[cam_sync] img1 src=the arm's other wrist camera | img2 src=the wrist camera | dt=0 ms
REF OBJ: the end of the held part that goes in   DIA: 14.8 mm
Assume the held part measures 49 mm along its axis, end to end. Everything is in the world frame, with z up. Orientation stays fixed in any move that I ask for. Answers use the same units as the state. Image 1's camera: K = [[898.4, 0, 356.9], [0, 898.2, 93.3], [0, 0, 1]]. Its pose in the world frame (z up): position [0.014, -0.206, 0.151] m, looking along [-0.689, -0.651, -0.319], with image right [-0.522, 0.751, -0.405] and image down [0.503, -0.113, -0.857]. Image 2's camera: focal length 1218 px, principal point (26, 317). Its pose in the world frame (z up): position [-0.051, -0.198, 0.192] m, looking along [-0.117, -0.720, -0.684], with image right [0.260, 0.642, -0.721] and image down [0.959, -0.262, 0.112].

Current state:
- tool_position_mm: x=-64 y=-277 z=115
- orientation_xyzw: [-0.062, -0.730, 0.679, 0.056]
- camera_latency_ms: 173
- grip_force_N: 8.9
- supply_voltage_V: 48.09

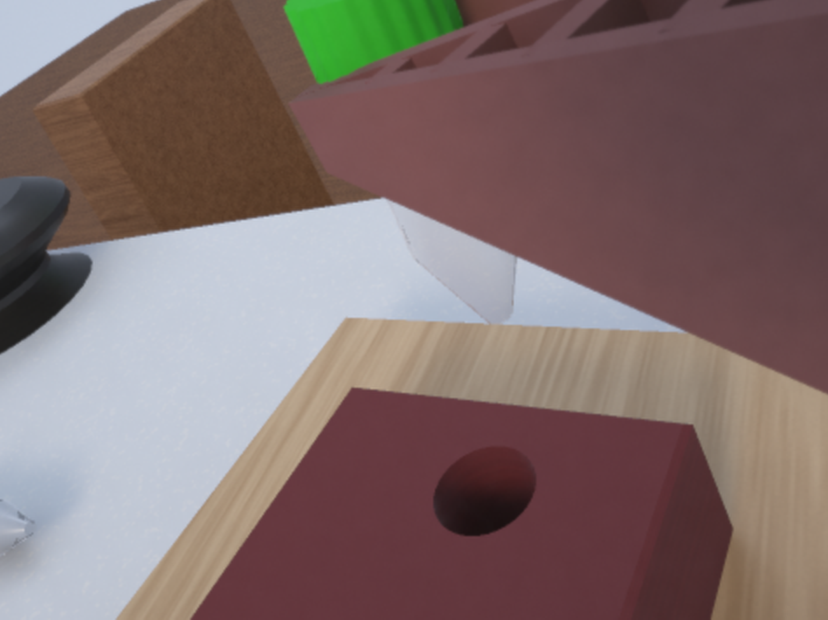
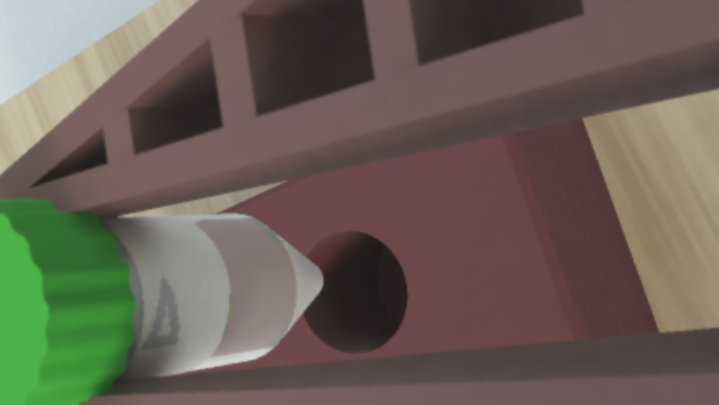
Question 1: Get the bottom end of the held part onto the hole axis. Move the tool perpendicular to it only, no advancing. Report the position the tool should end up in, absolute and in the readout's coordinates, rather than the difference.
x=-64 y=-295 z=115

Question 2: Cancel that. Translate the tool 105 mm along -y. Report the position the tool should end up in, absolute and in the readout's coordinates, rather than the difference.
x=-64 y=-382 z=115
